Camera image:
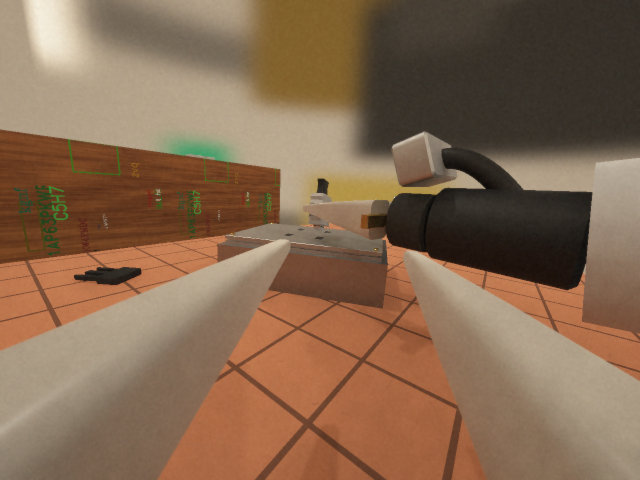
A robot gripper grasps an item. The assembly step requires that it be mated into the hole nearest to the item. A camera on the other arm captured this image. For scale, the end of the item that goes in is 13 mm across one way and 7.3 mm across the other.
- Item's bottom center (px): (318, 229)
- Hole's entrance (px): (319, 238)
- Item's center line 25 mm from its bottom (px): (320, 207)
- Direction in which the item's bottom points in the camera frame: [-0.10, 0.99, -0.02]
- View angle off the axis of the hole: 79 degrees
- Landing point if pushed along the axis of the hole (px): (317, 238)
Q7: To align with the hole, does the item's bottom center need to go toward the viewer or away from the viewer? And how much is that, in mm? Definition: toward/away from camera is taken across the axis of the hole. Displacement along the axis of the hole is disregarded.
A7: Can't tell exactly from this view: somewhere between 17.0 mm toward and 6.0 mm away. I'd look again from closer, or from another side.
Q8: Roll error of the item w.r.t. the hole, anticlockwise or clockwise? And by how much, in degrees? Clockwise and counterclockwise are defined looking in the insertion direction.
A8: Can't tell exactly from this view: probably between 42 degrees clockwise and 3 degrees clockwise. A closer look or another angle would help.
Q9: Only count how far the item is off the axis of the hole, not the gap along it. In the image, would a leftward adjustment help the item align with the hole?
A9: No
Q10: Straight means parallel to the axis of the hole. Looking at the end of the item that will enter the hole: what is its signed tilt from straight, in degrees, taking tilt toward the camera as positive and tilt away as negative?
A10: 13°
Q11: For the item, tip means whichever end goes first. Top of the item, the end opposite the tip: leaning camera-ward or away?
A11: Away
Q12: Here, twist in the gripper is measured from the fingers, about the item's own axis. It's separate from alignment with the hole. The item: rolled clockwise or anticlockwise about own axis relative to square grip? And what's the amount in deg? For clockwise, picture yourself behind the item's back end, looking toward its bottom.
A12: Can't tell exactly from this view: somewhere between 8 degrees clockwise and 32 degrees anticlockwise. A closer look or another angle would help.
